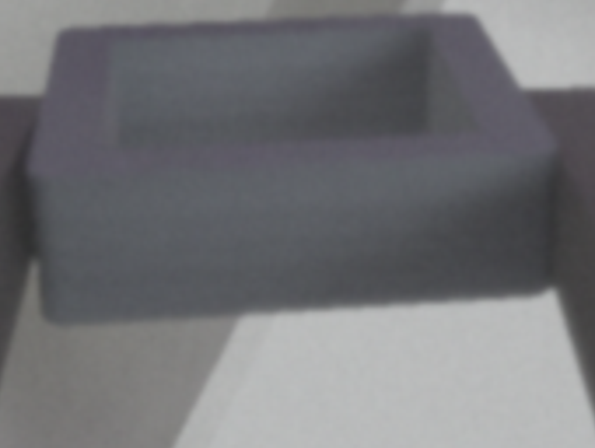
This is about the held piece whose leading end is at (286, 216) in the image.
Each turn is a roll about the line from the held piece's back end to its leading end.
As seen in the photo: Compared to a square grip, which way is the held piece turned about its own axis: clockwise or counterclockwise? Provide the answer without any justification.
Counterclockwise
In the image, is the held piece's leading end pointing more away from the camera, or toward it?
Away
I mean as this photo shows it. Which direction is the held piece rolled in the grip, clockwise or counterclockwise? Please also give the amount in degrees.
3.4° counterclockwise
